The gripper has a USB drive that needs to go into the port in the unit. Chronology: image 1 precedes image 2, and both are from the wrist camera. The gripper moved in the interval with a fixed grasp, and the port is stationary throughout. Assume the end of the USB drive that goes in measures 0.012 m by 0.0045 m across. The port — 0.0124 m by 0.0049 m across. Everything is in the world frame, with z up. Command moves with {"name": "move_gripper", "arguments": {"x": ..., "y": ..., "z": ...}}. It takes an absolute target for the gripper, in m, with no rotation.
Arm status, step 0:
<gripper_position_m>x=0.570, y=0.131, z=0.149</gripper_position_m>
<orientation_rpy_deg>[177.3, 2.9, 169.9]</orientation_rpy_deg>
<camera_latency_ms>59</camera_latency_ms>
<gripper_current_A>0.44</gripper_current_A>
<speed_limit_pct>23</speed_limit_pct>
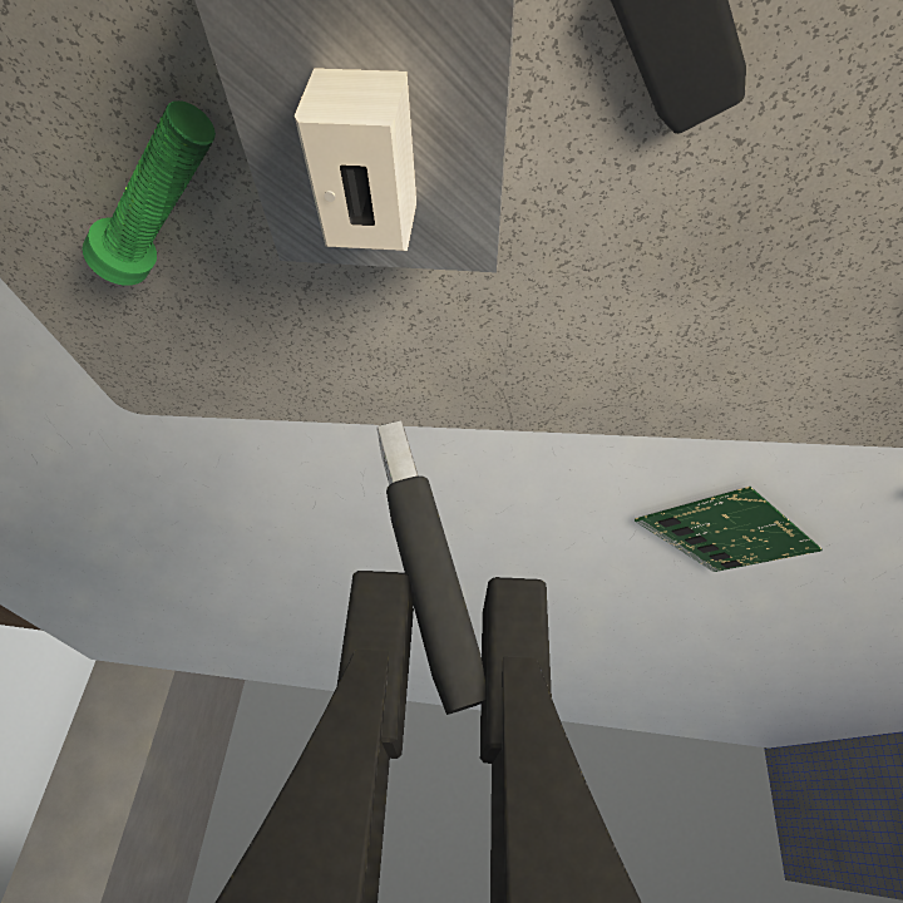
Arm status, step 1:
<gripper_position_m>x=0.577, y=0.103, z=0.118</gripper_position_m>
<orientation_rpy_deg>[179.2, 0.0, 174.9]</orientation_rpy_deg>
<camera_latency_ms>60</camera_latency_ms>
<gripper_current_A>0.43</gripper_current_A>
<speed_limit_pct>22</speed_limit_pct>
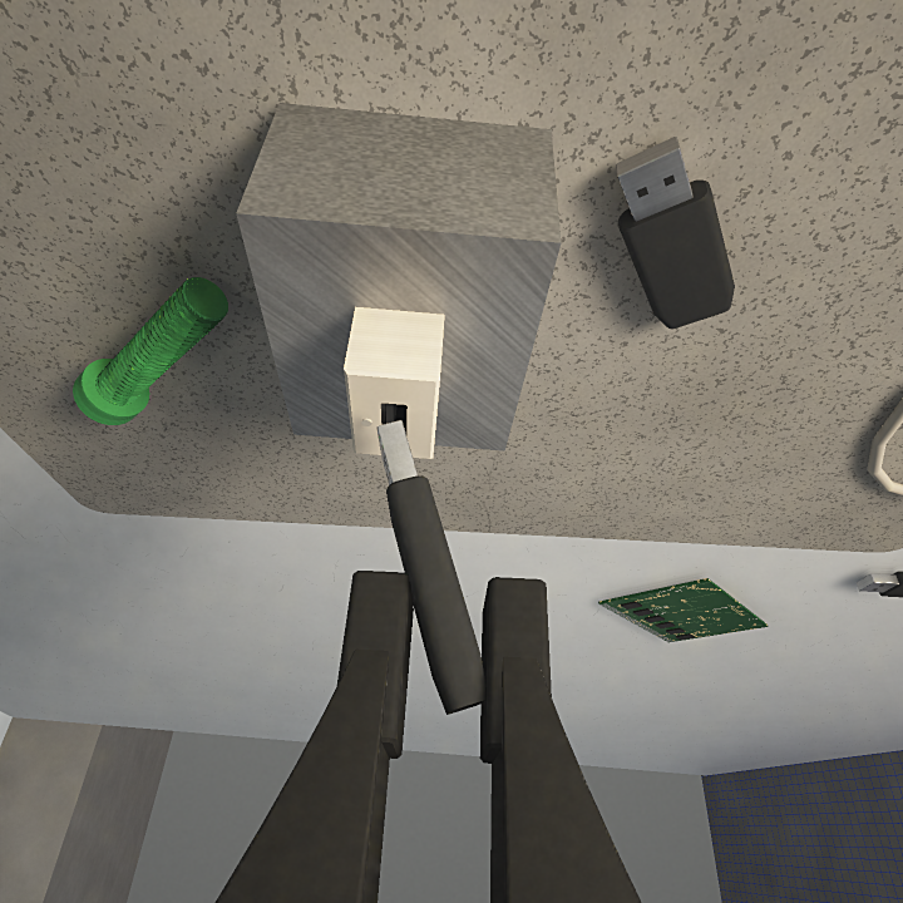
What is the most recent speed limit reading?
22%

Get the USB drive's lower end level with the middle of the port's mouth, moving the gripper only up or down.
{"name": "move_gripper", "arguments": {"x": 0.577, "y": 0.103, "z": 0.111}}

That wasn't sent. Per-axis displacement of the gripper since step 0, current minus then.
x=0.007, y=-0.028, z=-0.031
